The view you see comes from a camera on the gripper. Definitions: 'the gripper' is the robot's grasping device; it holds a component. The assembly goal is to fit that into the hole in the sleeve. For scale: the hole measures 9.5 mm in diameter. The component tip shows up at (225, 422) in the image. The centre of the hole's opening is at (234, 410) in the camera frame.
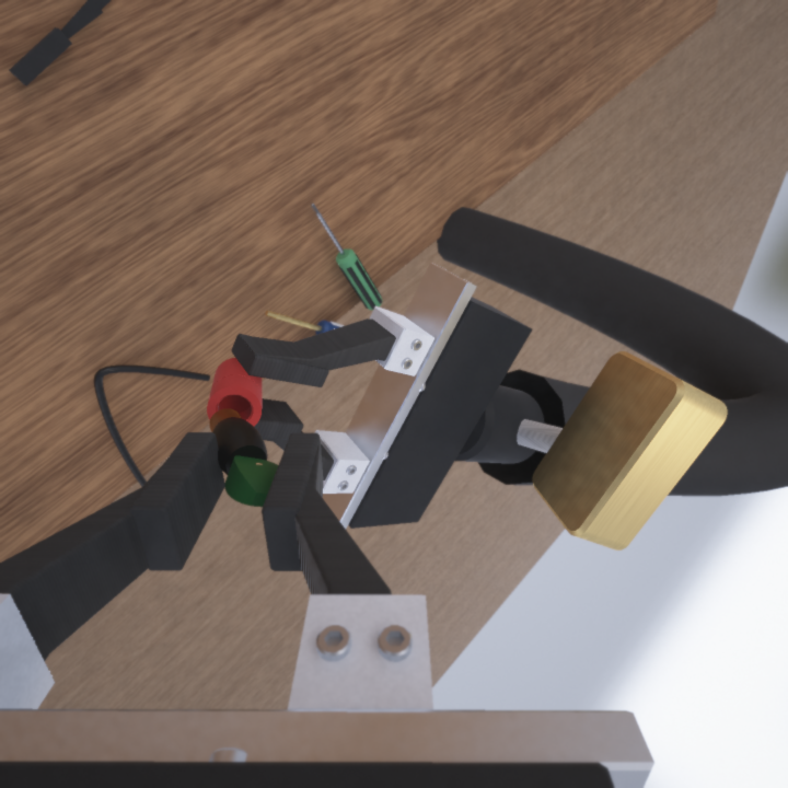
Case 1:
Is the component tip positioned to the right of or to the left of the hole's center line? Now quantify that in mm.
left, 2.1 mm

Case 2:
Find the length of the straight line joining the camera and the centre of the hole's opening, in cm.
14.6 cm

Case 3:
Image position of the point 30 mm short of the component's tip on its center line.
(252, 474)

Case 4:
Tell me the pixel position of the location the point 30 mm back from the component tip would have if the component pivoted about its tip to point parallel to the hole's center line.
(215, 483)

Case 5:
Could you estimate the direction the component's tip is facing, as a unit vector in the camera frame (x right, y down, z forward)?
[-0.50, -0.36, 0.79]

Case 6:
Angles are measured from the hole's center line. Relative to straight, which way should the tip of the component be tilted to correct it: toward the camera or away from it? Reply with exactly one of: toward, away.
toward

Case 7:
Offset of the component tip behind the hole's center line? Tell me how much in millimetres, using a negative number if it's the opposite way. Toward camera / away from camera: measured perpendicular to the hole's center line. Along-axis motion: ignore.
2.2

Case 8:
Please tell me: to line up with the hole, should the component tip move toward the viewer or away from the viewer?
toward

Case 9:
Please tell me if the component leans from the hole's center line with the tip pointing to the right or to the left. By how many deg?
left, 15°

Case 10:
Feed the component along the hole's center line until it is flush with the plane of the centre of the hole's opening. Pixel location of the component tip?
(226, 416)
